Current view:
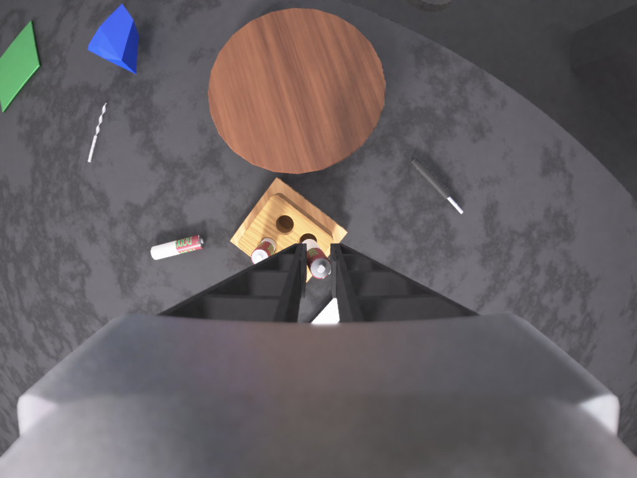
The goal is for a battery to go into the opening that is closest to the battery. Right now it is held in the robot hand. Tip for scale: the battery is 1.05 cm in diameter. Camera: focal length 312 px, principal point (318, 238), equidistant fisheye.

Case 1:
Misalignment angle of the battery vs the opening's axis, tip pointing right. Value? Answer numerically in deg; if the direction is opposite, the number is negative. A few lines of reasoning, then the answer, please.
Tip at (309, 247)
30 mm back along its center line: (316, 260)
If it were straight, that would be at (307, 260)
The difference has a component of 9.0 px right
At about 1.99 px/mm, that's 9.0 / 1.99 = 4.5 mm
Its rear end leans asin(4.5 / 30) = 9° that way, so its tip points left
Answer: -9

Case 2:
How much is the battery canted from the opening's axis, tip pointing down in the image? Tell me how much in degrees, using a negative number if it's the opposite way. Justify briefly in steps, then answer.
Tip at (309, 247)
30 mm back along its center line: (316, 260)
If it were straight, that would be at (307, 260)
The difference has a component of 0.2 px up in the image
At about 1.92 px/mm, that's 0.2 / 1.92 = 0.1 mm
Its rear end leans asin(0.1 / 30) = 0° that way
Answer: 0
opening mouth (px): (308, 242)
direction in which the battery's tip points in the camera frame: [-0.15, -0.19, 0.97]
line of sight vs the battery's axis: 14°
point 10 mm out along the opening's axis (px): (307, 245)
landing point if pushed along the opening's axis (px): (309, 242)
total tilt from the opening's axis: 9°
